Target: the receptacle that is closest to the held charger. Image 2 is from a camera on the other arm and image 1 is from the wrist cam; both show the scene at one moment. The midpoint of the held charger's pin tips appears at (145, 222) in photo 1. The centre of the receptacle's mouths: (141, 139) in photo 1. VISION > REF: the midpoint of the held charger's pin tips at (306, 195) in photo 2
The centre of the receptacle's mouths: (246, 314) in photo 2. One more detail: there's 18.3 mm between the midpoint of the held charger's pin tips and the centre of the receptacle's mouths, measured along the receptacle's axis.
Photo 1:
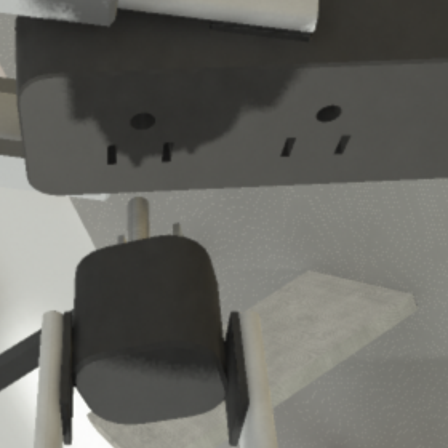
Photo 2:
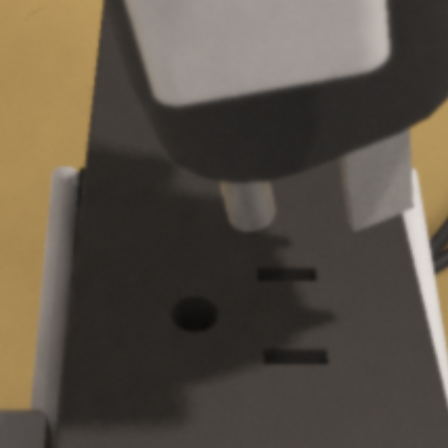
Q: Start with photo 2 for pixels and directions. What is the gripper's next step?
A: Tilt the held charger's tail end 11 degrees to the right and 6 degrees further from the camera, pivoting on its tip. Twist it 18 degrees clockwise, as seen from its tail end. Move the held charger 5.2 mm to the left. Then slide it straight in.
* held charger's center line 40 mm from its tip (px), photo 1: (150, 373)
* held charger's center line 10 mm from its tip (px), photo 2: (294, 122)
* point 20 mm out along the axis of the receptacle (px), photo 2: (255, 180)
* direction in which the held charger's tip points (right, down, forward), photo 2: [0.21, 0.65, 0.73]
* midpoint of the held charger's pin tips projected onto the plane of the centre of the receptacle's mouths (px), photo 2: (292, 315)
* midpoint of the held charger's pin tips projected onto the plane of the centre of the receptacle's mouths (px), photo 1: (138, 154)

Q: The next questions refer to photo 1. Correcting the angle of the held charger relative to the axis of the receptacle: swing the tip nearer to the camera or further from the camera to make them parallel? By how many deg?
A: nearer, 13 degrees

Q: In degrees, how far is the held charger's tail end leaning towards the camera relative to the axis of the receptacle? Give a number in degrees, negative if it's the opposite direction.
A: 13
